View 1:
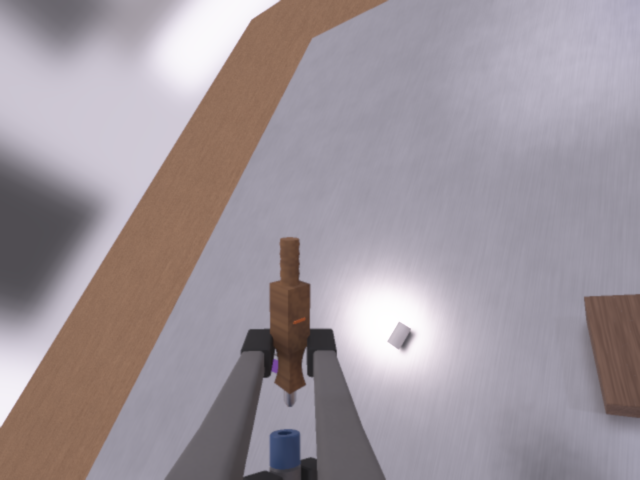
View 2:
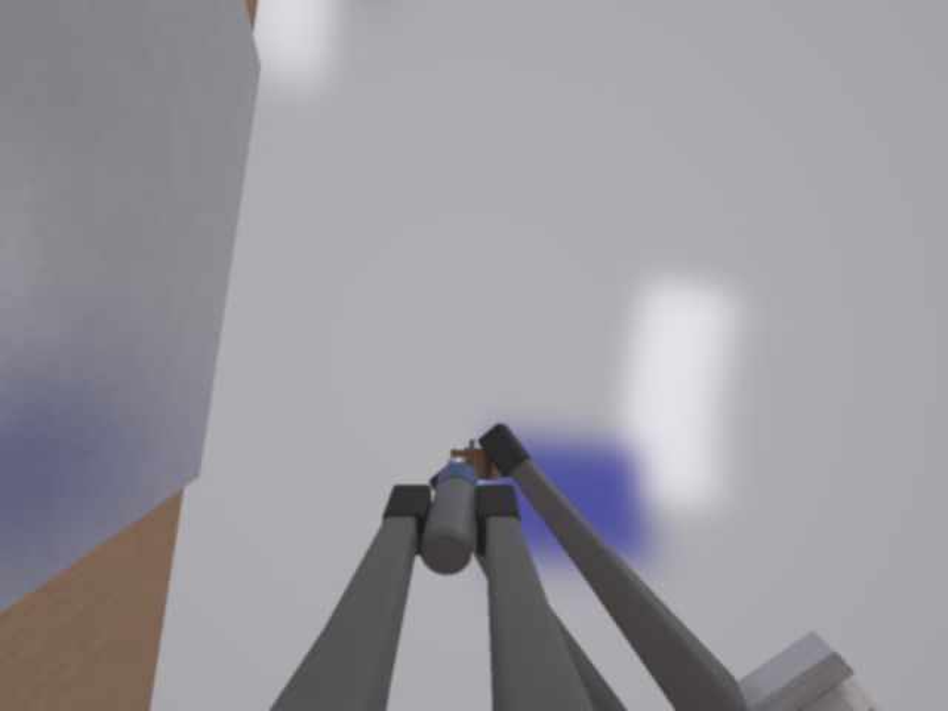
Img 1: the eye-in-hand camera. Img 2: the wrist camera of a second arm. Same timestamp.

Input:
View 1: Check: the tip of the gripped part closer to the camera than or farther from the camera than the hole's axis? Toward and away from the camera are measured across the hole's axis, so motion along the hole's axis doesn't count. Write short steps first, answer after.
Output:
View 1: tip at (290, 404), hole at (285, 432)
View 2: tip at (451, 465), hole at (458, 479)
Let g be the gap along the axis, d the offset away from view 1's camera, and s the offset to the right in view 1
s ≈ 2.0 mm
In view 1 it looks 9.2 mm out along the axis: 0.97 g + 0.23 d = 9.2
In view 2 it looks -2.9 mm across the axis (right is positive): -0.74 d - 0.67 s = -2.9
Solving: g = 9.0 mm, d = 2.1 mm
Answer: Farther
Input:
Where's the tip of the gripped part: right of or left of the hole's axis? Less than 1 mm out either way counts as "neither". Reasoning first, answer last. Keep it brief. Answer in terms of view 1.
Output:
Tip at (290, 404), hole at (285, 432)
Gap along the axis ≈ 9.0 mm
Pushed straight in, it lands at (290, 430)
Its miss has a component of 5.4 px right
Scale that way ≈ 2.69 px/mm
Offset = 5.4 / 2.69 = 2.0 mm
Answer: Right
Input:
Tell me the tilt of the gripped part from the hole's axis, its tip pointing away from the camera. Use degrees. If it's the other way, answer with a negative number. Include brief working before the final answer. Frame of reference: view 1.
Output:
If it were straight, the gripped part would be seen about 80° from end-on
It's seen about 53° from end-on
Its back end leans 80 - 53 = 27° closer to the camera, so its tip points farther from the camera
Answer: +27
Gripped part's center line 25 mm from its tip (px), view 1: (290, 344)
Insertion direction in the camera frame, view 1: [0.04, 0.96, -0.29]
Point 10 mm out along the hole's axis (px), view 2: (461, 465)
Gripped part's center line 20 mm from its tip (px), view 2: (472, 464)
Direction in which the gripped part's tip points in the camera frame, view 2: [-0.32, -0.19, -0.93]
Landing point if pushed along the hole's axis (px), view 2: (448, 477)
